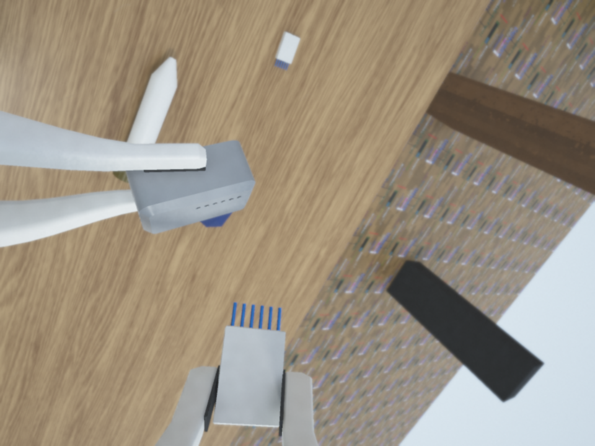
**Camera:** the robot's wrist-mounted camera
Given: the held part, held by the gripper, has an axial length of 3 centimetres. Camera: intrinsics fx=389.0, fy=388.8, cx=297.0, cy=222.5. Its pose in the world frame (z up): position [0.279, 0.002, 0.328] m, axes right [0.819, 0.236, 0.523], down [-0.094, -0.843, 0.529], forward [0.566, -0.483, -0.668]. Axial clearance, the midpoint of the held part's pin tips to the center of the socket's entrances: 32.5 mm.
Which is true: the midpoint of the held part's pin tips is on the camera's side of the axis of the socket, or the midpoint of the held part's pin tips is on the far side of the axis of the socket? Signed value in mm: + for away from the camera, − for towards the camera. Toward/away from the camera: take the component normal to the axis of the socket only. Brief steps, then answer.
Leading end at (257, 305), socket at (219, 202)
Gap along the axis ≈ 32.5 mm
Pushed straight in, it lands at (219, 202)
Its miss has a component of 0.0 px towards the camera
Scale that way ≈ 1.11 px/mm
Offset = 0.0 / 1.11 = 0.0 mm
Answer: 0.0
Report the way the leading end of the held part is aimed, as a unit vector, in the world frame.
[0.37, 0.57, -0.73]
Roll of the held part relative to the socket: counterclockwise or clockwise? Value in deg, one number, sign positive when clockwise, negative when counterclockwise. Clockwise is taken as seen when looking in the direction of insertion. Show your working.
Across its leading end, its midline runs from (234, 302) to (281, 308)
Matched to the socket, that would run from (234, 302) to (281, 308)
So it's rolled about 0°
Answer: 0
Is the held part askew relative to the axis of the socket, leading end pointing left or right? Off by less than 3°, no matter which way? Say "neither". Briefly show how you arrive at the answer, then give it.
Leading end at (257, 305)
20 mm back along its center line: (250, 382)
If it were straight, that would be at (283, 375)
The difference has a component of 33.4 px left
At about 3.87 px/mm, that's 33.4 / 3.87 = 8.6 mm
Its tail end leans asin(8.6 / 20) = 25° that way, so its leading end points right
Answer: Right
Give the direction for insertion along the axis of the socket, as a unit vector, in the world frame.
[-0.10, 0.57, -0.82]
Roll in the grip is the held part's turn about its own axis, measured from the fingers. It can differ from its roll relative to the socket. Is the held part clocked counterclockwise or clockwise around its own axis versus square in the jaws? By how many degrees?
Clockwise, 12°
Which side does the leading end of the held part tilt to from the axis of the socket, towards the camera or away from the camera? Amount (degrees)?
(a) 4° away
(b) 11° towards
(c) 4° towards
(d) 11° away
d
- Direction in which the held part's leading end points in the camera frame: [0.06, -0.90, 0.43]
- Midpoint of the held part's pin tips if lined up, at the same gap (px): (257, 305)
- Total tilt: 28°
